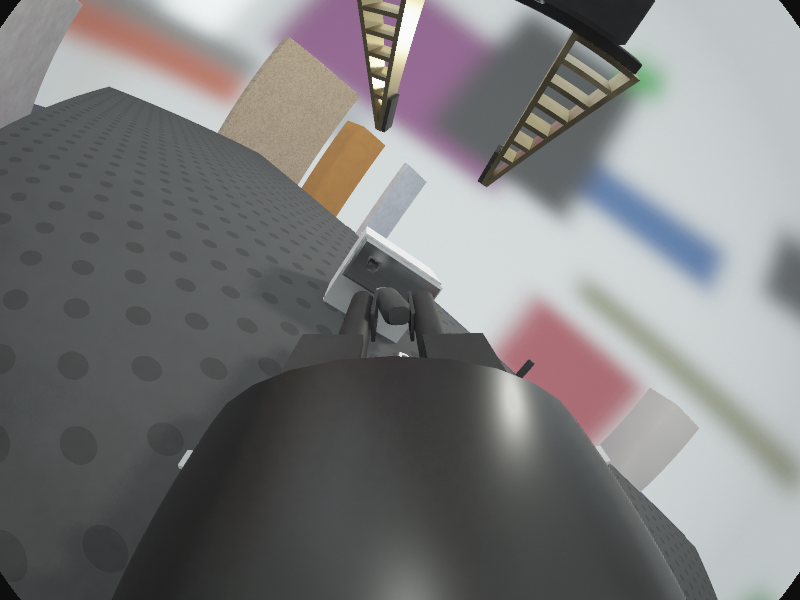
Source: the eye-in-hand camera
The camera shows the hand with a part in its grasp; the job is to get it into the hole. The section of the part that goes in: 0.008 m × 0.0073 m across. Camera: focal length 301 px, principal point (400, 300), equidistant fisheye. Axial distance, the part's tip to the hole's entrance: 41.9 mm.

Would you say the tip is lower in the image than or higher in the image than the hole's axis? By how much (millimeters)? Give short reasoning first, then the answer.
Tip at (383, 293), hole at (372, 265)
Gap along the axis ≈ 41.9 mm
Pushed straight in, it lands at (380, 274)
Its miss has a component of 10.1 px toward the bottom of the picture
Scale that way ≈ 1.32 px/mm
Offset = 10.1 / 1.32 = 7.7 mm
Final answer: 7.7 mm lower
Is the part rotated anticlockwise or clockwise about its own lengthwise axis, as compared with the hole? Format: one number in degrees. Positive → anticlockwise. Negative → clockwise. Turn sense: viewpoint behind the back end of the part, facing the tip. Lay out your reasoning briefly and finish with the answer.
Across its tip, its midline runs from (376, 293) to (389, 293)
Matched to the hole, that would run from (377, 290) to (388, 296)
So it's rolled about 35° anticlockwise
Final answer: 35
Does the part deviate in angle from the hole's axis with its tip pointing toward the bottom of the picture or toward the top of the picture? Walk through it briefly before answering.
Tip at (383, 293)
50 mm back along its center line: (398, 314)
If it were straight, that would be at (388, 329)
The difference has a component of 13.8 px toward the top of the picture
At about 2.02 px/mm, that's 13.8 / 2.02 = 6.8 mm
Its back end leans asin(6.8 / 50) = 8° that way, so its tip points toward the bottom of the picture
Final answer: Down
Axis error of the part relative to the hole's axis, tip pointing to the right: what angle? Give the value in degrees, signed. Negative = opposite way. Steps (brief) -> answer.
Tip at (383, 293)
50 mm back along its center line: (398, 314)
If it were straight, that would be at (388, 329)
The difference has a component of 10.6 px to the right
At about 2.22 px/mm, that's 10.6 / 2.22 = 4.8 mm
Its back end leans asin(4.8 / 50) = 6° that way, so its tip points to the left
Final answer: -6
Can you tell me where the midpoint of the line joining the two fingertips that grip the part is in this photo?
(392, 302)
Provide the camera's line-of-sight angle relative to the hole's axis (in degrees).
14
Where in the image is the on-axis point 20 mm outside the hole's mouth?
(372, 272)
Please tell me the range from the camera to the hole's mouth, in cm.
22.1 cm
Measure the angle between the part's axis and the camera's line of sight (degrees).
14
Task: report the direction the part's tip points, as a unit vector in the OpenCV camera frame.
[-0.19, -0.21, 0.96]
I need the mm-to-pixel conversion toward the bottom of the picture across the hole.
1.3
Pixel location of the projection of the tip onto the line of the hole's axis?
(373, 281)
